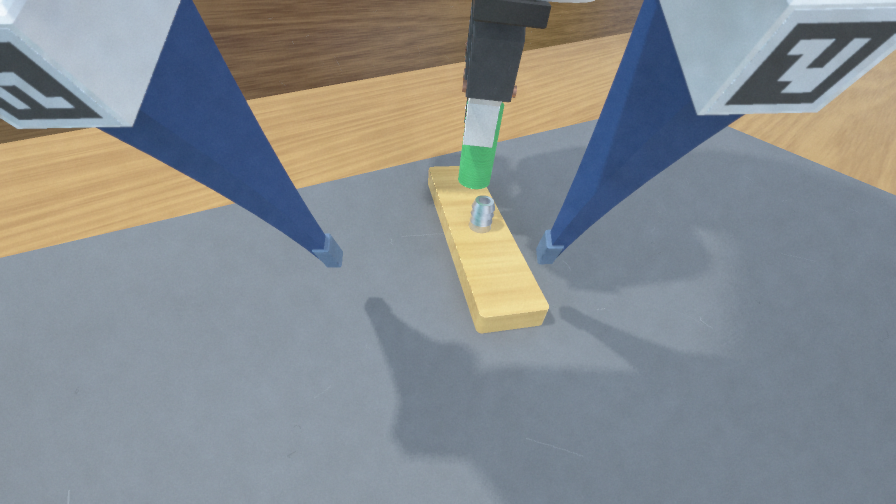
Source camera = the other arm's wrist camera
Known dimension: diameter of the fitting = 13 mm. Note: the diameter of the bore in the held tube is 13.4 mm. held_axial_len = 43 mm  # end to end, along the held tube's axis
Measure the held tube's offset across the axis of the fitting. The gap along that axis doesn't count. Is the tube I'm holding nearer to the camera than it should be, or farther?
It's farther than it should be.
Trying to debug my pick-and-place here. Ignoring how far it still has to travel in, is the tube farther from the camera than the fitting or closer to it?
Farther
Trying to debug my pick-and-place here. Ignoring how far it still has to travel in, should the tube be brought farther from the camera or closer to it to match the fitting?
Closer
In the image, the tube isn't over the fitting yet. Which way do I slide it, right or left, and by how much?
Right, 7.7 mm
